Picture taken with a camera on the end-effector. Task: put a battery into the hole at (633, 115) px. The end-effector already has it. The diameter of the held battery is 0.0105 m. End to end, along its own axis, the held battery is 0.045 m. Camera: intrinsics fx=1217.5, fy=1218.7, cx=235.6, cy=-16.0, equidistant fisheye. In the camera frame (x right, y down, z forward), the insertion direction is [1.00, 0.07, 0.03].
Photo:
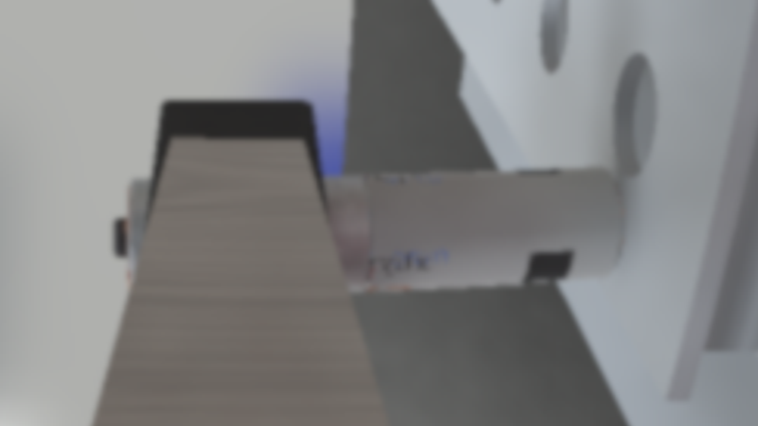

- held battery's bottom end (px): x=605, y=222
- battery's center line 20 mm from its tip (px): x=396, y=232
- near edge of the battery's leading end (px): x=624, y=225
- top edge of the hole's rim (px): x=636, y=52
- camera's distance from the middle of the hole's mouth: 11.2 cm
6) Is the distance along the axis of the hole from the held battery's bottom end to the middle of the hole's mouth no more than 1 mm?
yes
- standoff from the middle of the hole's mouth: 0.5 mm
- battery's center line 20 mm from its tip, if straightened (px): x=396, y=213
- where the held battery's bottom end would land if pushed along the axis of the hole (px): x=611, y=222
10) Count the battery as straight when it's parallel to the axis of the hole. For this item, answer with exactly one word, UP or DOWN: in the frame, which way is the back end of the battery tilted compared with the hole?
DOWN
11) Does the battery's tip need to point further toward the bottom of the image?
Yes
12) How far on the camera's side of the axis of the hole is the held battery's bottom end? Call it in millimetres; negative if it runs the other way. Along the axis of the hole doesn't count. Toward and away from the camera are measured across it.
-4.6
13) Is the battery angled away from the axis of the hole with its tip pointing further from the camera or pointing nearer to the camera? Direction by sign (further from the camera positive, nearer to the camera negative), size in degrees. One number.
0.6
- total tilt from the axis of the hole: 4.8°
